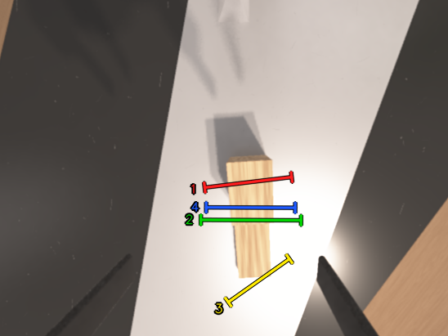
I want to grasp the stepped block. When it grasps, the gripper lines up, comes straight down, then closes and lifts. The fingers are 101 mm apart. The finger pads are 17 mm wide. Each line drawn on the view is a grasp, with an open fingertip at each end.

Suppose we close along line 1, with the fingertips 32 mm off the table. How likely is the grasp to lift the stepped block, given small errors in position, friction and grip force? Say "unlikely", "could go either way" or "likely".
likely
